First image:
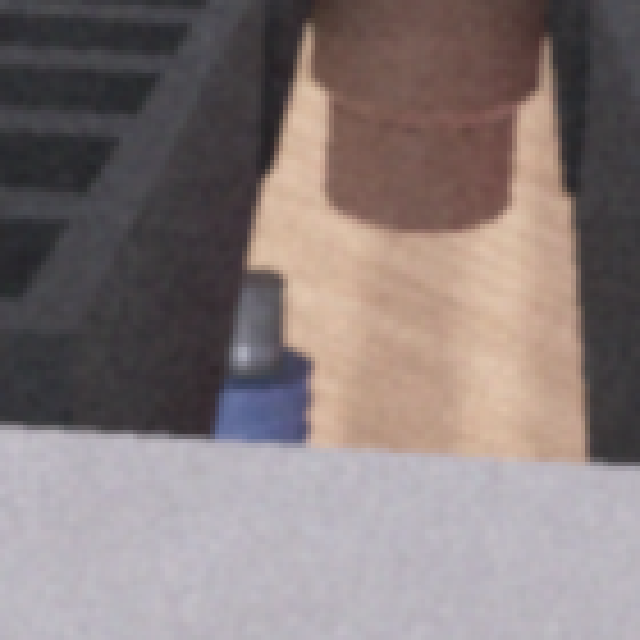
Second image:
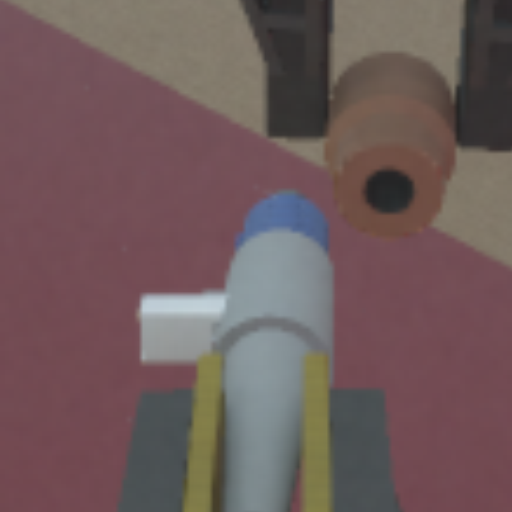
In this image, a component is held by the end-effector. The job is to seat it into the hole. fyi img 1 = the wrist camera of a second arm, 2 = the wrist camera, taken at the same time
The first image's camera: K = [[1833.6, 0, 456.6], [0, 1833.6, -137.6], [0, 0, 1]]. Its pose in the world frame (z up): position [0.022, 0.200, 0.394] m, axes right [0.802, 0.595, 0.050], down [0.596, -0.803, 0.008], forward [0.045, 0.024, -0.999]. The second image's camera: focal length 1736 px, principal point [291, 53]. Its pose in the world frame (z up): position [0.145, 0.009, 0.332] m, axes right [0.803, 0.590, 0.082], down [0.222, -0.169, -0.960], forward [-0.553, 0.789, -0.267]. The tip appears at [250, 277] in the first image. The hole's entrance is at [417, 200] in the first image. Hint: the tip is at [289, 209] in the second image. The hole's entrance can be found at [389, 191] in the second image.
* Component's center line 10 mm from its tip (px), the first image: [245, 409]
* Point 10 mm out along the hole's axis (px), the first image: [408, 328]
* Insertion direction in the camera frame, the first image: [0.07, -0.98, -0.18]
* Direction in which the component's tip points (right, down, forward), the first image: [0.05, -0.99, -0.09]
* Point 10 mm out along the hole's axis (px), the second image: [387, 234]
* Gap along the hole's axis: 0.0066 m
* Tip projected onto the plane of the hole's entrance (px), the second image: [292, 181]
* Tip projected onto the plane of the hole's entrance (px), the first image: [254, 192]
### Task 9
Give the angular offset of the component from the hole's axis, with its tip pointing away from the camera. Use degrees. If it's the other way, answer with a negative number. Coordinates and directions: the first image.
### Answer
5
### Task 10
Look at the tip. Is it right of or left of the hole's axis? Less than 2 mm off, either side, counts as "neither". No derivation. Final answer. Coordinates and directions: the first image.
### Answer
Left
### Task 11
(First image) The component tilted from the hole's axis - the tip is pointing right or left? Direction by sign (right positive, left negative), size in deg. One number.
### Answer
-1
